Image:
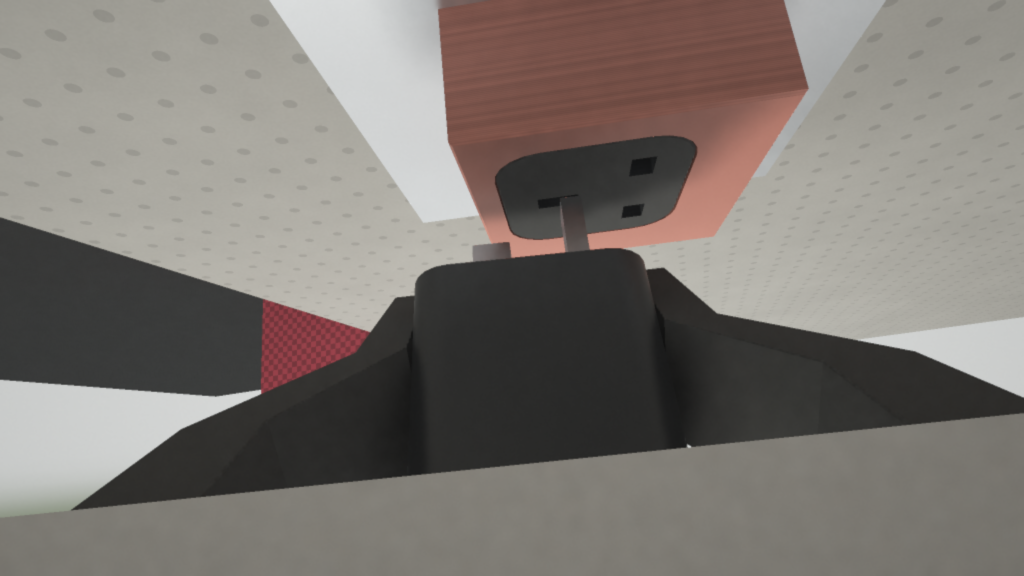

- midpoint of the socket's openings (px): (592, 196)
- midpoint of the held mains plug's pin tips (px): (526, 244)
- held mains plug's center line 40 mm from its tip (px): (543, 421)
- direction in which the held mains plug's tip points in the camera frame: [-0.06, -0.83, 0.55]
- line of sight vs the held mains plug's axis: 52 deg
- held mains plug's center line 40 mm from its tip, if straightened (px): (547, 433)
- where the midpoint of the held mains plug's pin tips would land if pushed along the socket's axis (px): (522, 209)

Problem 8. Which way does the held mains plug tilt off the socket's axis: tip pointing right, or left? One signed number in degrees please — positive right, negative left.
0

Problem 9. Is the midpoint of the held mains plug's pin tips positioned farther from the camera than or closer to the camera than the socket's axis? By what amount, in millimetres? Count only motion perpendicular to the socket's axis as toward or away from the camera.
farther, 1.4 mm

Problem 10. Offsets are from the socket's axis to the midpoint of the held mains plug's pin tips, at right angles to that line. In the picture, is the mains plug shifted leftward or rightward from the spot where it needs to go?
It's shifted leftward.

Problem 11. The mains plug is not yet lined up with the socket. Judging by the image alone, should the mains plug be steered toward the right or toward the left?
Toward the right

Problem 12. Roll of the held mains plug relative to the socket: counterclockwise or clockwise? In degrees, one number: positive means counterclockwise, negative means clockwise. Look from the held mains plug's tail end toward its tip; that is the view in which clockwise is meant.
-3

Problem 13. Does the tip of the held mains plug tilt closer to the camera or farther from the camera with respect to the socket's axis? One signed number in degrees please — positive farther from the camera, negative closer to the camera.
18
